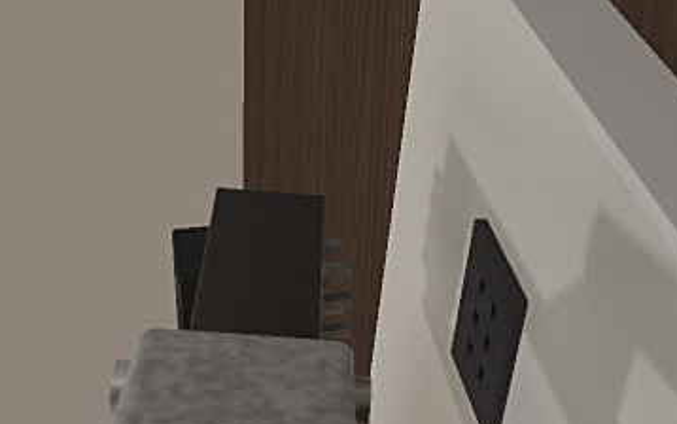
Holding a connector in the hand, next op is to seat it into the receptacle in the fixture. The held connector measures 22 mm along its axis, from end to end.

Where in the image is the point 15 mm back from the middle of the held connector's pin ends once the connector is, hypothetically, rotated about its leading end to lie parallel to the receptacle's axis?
(234, 293)
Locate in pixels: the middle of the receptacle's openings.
(480, 329)
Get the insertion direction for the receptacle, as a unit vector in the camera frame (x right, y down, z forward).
[0.97, -0.03, 0.24]
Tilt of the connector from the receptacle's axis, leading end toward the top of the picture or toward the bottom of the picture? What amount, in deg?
3 deg up
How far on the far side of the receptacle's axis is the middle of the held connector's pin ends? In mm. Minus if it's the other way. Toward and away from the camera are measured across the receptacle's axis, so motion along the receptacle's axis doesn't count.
+8.7
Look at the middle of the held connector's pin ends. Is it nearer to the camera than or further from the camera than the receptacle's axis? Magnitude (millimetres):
8.7 mm further
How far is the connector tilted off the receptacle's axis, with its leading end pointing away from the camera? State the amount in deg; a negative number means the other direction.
-2
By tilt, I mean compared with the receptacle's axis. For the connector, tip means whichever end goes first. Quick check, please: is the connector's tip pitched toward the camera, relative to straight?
Yes
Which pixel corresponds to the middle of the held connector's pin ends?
(346, 288)
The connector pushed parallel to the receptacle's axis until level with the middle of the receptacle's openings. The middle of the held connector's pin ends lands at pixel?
(457, 283)
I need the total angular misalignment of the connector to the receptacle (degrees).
4
